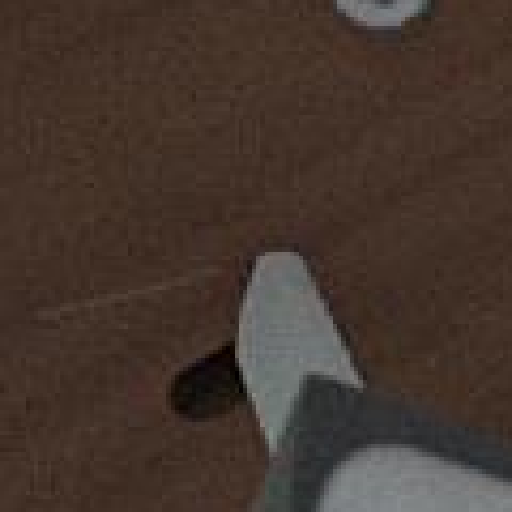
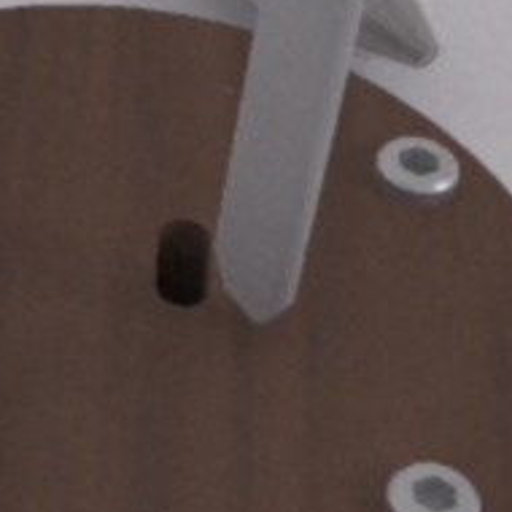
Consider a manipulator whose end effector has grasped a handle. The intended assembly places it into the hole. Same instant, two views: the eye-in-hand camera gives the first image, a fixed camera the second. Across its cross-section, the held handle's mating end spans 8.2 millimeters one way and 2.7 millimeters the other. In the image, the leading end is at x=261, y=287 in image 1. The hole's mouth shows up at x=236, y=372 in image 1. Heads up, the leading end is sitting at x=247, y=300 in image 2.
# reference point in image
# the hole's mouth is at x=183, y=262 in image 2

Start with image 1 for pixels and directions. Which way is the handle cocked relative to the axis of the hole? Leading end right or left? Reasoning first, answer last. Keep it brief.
Leading end at x=261, y=287
10 mm back along its center line: x=285, y=347
If it were straight, that would be at x=266, y=355
The difference has a component of 19.3 px right
At about 16.33 px/mm, that's 19.3 / 16.33 = 1.2 mm
Its rear end leans asin(1.2 / 10) = 7° that way, so its leading end points left
Answer: Left
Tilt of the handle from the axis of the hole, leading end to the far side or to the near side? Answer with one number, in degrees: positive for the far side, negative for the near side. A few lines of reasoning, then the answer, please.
Leading end at x=261, y=287
10 mm back along its center line: x=285, y=347
If it were straight, that would be at x=266, y=355
The difference has a component of 6.1 px to the near side
At about 14.92 px/mm, that's 6.1 / 14.92 = 0.4 mm
Its rear end leans asin(0.4 / 10) = 2° that way, so its leading end points to the far side
Answer: 2
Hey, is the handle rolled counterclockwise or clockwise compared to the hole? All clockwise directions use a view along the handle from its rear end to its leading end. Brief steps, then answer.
Across its leading end, its midline runs from x=249, y=284 to x=272, y=290
Matched to the hole, that would run from x=254, y=278 to x=267, y=297
So it's rolled about 40° counterclockwise
Answer: Counterclockwise
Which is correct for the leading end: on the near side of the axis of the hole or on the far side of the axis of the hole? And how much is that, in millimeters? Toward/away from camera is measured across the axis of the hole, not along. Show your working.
Image 1: leading end at x=261, y=287, hole at x=236, y=372
Image 2: leading end at x=247, y=300, hole at x=183, y=262
Let g be the gap along the axis, d the offset away from image 1's camera, and s the offset to the right in image 1
s ≈ 2.0 mm
In image 1 it looks -5.3 mm out along the axis: 0.44 g + 0.9 d - 0.01 s = -5.3
In image 2 it looks -2.0 mm out along the axis: 0.7 g + 0.27 d - 0.66 s = -2.0
Solving: g = 1.6 mm, d = -6.6 mm
Answer: 6.6 mm to the near side
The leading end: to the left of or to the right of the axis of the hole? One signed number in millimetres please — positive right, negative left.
2.0
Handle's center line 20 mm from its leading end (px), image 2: x=281, y=140
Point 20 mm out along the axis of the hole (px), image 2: x=217, y=80
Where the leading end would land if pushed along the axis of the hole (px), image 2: x=244, y=314
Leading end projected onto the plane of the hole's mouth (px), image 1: x=260, y=277
